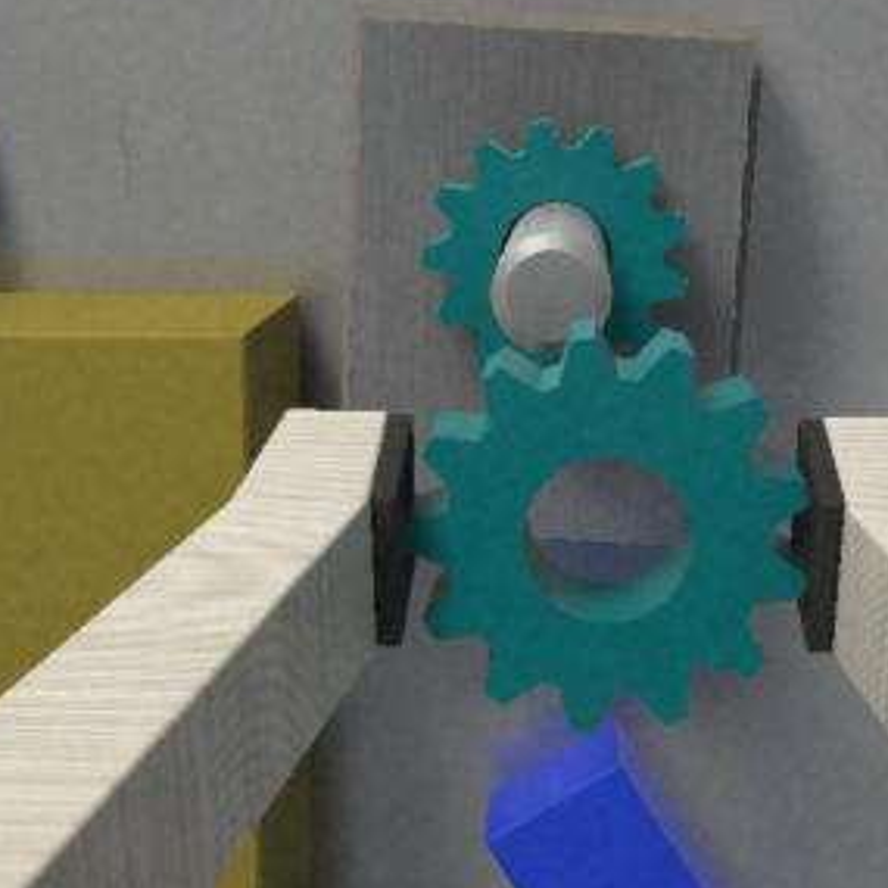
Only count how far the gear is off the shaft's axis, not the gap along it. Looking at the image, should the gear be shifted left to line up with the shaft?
Yes
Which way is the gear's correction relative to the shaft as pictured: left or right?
Left
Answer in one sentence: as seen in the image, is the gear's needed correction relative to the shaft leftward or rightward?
Its needed correction is leftward.
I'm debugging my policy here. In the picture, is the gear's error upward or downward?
Downward
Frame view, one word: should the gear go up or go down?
up
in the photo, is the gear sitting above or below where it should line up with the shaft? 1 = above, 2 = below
2
